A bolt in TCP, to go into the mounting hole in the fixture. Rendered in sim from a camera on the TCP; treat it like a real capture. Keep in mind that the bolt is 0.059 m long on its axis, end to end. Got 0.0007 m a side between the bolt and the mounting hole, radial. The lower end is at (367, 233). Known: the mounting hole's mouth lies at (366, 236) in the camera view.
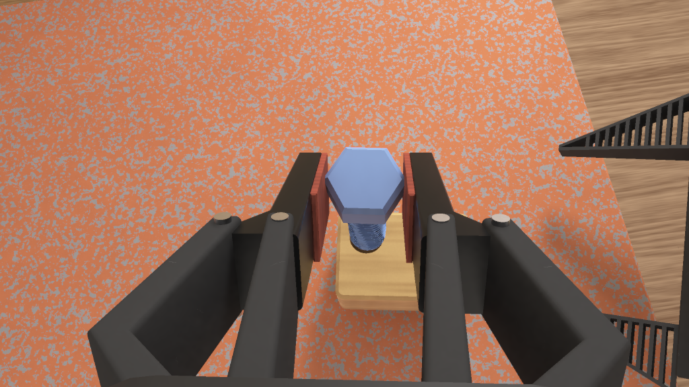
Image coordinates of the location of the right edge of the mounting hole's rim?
(383, 236)
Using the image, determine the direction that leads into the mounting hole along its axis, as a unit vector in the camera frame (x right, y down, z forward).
[0.04, 0.35, 0.94]
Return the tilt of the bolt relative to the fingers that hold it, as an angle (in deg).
47
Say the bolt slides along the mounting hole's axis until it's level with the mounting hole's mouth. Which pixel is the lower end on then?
(368, 255)
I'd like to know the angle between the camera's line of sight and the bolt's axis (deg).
18
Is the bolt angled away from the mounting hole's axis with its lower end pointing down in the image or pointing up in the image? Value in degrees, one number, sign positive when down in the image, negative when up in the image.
3
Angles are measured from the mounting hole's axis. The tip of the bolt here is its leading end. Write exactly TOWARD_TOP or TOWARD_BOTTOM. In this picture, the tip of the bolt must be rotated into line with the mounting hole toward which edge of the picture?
TOWARD_TOP
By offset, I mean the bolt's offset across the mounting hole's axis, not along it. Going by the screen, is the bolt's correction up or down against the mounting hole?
The correction is up on the screen.
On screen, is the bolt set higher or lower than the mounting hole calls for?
lower
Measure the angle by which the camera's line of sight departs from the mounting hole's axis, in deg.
15
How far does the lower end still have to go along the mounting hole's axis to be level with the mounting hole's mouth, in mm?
40.2 mm
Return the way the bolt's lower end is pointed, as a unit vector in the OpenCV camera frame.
[0.05, 0.39, 0.92]
